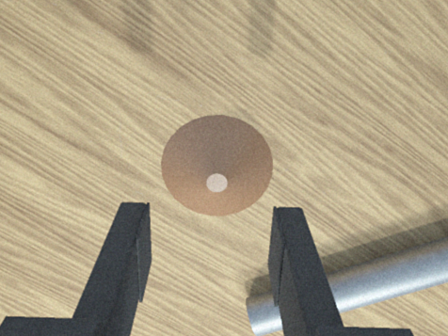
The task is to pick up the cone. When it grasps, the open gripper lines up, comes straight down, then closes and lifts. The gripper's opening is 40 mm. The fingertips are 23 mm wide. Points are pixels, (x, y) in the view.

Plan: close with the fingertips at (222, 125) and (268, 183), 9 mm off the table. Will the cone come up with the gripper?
No
